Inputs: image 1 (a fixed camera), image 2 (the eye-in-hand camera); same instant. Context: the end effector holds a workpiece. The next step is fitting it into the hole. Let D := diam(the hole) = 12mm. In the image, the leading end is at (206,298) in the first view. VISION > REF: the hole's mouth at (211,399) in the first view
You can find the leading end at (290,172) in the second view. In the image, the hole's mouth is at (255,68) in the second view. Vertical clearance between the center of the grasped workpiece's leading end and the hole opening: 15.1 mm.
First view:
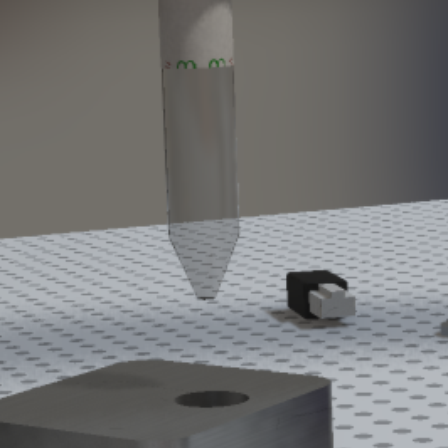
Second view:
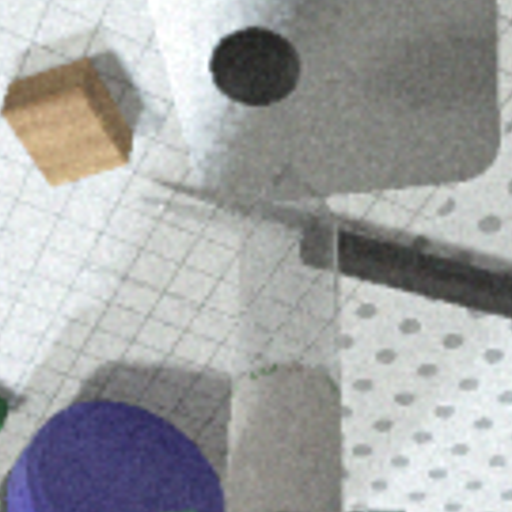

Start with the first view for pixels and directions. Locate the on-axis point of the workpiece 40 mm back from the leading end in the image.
(196,51)

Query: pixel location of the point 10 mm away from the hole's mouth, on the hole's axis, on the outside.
(208,337)

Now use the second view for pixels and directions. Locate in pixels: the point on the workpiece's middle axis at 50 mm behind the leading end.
(285,494)

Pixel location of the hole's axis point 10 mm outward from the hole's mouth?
(252,114)

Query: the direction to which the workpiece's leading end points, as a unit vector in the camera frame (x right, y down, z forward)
[-0.01, -0.77, 0.63]

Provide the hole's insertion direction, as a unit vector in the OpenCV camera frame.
[-0.01, -0.77, 0.63]

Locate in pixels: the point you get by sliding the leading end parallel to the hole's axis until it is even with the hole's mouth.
(291,100)

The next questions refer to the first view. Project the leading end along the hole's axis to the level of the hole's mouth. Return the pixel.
(210,389)

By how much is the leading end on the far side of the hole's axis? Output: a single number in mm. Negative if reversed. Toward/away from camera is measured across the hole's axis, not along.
7
